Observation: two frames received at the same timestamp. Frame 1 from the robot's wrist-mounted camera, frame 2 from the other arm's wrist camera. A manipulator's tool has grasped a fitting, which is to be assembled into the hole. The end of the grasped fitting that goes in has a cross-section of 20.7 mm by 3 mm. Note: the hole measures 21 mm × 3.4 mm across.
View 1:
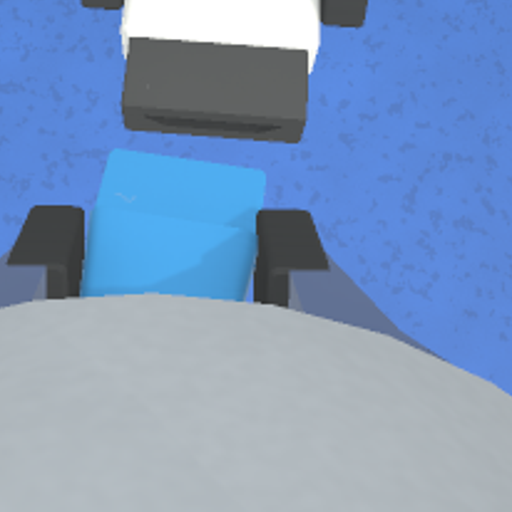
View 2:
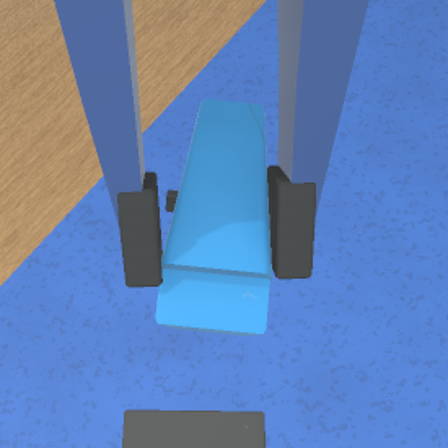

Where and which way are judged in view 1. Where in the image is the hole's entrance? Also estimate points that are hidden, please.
(212, 125)
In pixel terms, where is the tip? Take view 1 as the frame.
(188, 165)
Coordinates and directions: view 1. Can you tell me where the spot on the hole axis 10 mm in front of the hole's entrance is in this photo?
(207, 187)
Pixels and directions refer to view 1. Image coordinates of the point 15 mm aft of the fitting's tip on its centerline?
(167, 267)
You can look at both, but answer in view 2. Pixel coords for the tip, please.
(210, 330)
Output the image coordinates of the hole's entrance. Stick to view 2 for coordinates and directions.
(194, 417)
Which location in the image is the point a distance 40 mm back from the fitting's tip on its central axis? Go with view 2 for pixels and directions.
(229, 133)
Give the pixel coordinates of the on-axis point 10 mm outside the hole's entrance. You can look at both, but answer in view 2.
(195, 371)
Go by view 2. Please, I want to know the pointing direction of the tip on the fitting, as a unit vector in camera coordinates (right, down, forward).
[-0.10, 0.98, -0.14]
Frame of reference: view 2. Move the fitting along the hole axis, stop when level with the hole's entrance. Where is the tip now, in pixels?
(209, 394)
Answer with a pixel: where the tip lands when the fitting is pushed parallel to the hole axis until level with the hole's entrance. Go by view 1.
(195, 80)
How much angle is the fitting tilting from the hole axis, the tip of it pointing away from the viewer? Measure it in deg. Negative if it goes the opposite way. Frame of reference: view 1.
12
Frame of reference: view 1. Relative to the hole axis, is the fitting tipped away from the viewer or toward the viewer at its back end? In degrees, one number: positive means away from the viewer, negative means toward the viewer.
-12
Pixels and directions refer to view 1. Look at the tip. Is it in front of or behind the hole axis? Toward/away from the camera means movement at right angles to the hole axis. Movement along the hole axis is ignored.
In front
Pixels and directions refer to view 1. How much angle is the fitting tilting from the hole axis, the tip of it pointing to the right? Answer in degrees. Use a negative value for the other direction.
5
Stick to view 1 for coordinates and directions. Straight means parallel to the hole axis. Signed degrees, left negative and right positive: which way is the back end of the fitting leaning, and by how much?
-5°
